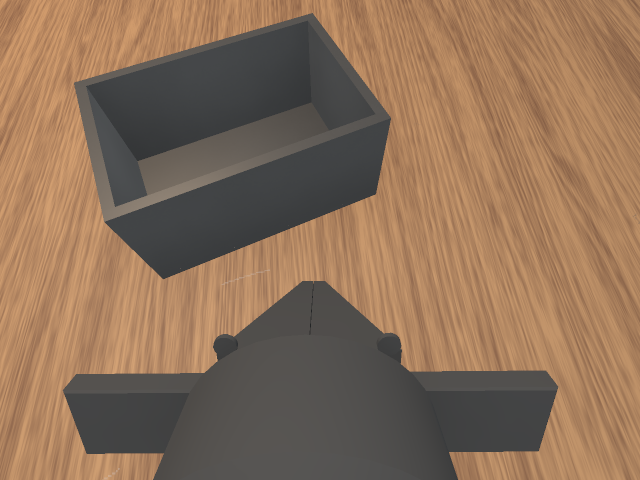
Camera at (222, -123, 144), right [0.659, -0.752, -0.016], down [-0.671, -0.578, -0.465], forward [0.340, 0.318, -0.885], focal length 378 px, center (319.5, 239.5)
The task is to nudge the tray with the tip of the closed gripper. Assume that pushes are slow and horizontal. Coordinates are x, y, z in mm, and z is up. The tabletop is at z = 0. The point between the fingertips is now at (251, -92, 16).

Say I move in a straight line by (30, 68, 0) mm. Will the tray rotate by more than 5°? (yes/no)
no

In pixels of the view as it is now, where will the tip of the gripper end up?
(243, 154)

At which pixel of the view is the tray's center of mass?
(241, 151)

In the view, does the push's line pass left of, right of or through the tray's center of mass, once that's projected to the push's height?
Through it

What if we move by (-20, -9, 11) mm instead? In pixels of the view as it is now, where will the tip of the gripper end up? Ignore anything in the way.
(293, 358)

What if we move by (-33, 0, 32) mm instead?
(222, 357)
